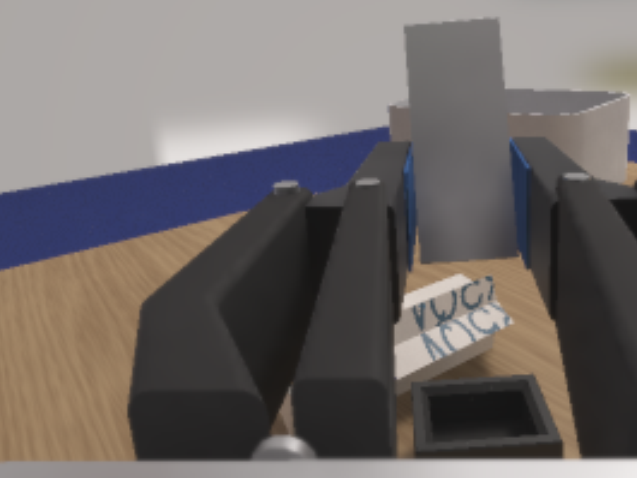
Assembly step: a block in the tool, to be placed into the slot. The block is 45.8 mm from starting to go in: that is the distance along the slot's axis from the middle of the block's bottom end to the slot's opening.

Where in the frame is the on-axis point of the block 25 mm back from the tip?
(461, 165)

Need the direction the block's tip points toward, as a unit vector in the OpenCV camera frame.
[0.07, 0.99, -0.08]

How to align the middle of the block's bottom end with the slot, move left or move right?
Right

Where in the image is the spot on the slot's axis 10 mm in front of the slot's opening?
(479, 378)

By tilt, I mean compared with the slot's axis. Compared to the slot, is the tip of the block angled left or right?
Right.

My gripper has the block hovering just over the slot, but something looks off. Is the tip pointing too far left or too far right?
Too far right.

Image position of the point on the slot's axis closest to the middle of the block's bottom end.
(477, 259)

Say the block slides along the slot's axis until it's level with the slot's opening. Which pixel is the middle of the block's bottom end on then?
(471, 407)

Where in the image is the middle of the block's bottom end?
(468, 258)

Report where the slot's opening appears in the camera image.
(480, 408)

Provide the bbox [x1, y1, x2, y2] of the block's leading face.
[420, 253, 518, 264]

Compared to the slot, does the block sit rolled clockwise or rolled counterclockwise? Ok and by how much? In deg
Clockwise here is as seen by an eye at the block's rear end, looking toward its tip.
5° clockwise

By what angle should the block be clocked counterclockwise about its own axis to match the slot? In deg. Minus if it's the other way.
5

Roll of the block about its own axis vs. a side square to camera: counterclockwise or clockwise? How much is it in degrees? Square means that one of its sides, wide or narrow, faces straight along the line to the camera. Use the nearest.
1° counterclockwise

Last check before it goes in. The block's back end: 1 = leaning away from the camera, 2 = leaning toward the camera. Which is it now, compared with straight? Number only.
1

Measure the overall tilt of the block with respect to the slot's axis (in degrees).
19

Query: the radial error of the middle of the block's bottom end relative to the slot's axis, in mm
2.6
